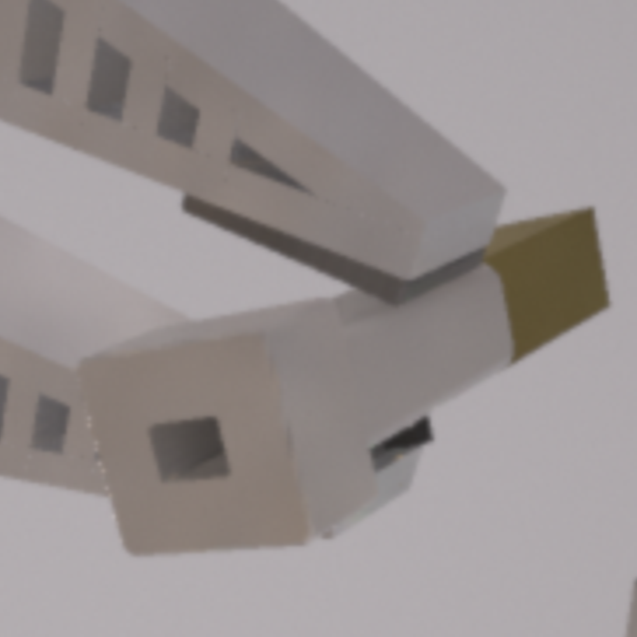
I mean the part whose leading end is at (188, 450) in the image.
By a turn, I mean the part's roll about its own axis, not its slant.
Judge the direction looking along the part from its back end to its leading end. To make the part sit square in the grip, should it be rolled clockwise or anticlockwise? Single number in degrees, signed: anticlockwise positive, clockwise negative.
31
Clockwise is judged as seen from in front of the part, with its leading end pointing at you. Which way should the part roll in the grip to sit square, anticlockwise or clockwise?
Clockwise
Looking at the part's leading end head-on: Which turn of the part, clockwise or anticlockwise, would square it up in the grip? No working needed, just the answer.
Clockwise
